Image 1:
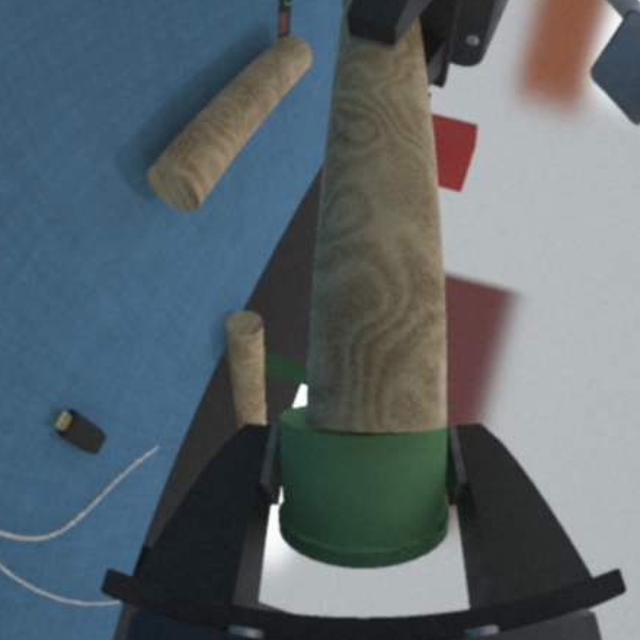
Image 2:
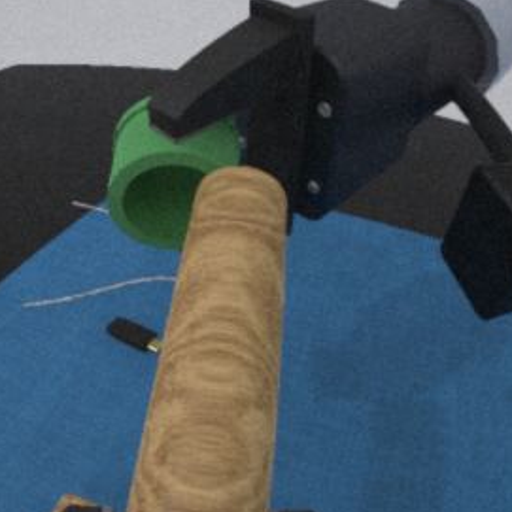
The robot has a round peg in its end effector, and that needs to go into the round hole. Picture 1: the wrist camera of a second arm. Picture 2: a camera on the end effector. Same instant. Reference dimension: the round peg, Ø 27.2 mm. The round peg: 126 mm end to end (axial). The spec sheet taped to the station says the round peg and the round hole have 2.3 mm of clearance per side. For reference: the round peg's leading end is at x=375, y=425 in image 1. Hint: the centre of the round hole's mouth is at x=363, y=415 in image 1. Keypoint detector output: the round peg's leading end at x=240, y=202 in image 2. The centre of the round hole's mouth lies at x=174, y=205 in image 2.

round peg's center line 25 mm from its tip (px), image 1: x=378, y=301
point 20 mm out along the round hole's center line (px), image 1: x=363, y=335
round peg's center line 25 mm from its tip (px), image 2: x=233, y=265
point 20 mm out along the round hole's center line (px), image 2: x=172, y=255
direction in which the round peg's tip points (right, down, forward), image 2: [0.16, -0.79, 0.59]
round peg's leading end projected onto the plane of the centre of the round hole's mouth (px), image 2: x=240, y=197
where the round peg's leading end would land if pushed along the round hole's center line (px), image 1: x=375, y=435

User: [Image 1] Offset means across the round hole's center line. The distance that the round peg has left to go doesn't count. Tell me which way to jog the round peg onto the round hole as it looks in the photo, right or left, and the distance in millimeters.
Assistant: Left, 3 millimeters

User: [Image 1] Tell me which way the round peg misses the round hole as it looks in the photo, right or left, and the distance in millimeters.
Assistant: Right, 3 millimeters

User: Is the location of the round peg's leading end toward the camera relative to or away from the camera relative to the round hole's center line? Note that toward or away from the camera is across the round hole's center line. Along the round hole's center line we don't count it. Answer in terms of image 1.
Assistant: toward

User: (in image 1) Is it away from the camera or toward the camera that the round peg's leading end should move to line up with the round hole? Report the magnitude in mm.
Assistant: 20 mm away

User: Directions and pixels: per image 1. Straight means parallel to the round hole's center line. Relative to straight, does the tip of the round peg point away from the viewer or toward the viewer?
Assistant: toward

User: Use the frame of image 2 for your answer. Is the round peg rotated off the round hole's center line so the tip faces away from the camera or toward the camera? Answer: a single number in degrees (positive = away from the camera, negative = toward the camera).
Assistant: 1.4

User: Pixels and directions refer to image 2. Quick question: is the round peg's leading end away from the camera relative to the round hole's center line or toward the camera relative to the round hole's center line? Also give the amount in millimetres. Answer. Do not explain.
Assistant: 3 mm toward

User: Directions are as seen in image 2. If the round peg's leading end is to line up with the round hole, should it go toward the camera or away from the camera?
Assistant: away

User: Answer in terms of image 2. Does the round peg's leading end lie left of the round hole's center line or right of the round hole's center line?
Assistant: right

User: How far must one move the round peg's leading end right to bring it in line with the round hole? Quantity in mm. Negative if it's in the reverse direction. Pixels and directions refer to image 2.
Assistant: -20
